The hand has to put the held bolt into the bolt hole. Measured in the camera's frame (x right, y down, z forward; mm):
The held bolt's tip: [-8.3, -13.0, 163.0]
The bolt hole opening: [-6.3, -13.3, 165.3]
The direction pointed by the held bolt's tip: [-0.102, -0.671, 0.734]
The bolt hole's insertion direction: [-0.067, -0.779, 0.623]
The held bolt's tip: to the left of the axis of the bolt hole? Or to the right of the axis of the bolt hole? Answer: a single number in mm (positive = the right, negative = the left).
-2.1
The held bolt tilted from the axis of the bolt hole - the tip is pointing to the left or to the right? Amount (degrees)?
2° left
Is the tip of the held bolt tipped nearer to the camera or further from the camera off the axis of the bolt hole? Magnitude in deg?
9° further
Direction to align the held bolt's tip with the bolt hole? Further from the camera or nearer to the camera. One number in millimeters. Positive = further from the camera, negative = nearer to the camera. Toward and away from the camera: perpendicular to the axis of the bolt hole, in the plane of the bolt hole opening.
1.7
